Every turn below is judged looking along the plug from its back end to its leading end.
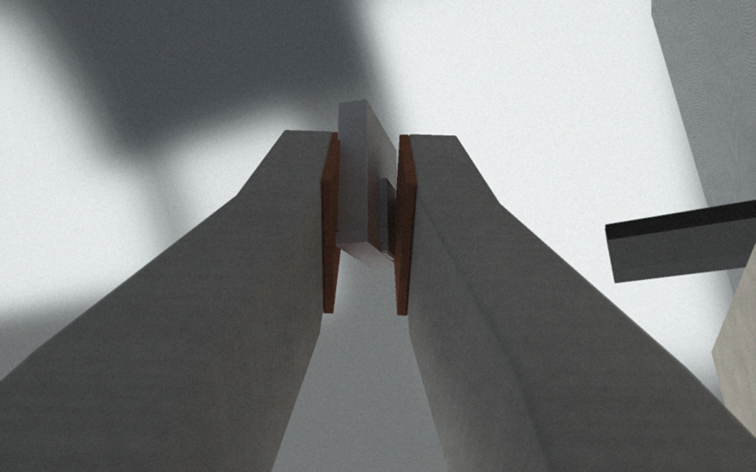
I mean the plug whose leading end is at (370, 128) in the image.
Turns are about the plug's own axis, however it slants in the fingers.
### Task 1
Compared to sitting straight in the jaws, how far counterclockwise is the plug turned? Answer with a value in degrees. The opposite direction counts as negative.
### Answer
16
